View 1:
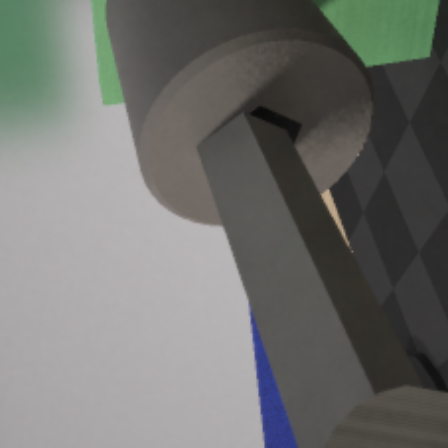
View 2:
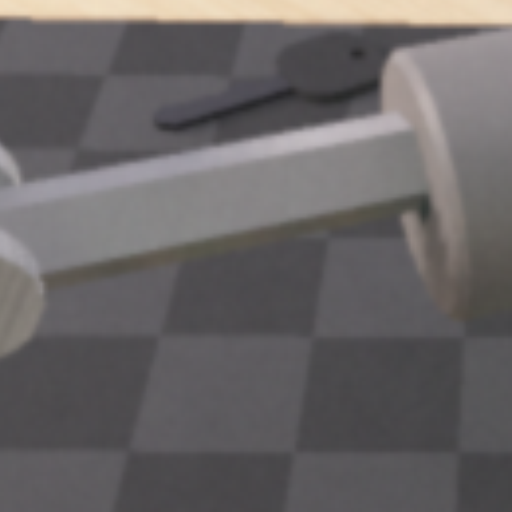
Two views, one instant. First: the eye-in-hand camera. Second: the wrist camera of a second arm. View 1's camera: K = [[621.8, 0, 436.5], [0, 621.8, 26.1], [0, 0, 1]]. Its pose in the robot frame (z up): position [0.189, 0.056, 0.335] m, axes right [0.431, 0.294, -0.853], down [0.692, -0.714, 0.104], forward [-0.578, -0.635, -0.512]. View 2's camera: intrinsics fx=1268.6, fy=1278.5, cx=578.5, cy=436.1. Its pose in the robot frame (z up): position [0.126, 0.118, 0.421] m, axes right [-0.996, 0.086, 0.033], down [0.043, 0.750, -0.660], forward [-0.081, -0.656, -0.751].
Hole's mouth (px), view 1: [258, 144]
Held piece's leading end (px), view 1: [242, 149]
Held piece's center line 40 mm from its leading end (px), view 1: [337, 370]
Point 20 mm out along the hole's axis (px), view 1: [301, 232]
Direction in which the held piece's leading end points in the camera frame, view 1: [-0.49, -0.45, 0.74]
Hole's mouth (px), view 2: [415, 177]
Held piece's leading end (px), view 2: [412, 161]
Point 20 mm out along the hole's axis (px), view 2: [274, 207]
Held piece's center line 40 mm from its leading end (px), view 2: [117, 221]
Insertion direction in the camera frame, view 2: [0.93, -0.26, 0.27]
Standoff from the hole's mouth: 0.2 mm
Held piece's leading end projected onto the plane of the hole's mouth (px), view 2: [413, 160]
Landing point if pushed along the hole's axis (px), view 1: [242, 148]

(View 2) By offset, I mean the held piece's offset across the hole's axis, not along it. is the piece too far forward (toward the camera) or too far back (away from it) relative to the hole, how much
too far forward, 1.3 mm

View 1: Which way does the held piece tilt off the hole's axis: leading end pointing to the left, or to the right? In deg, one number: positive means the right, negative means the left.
0.5
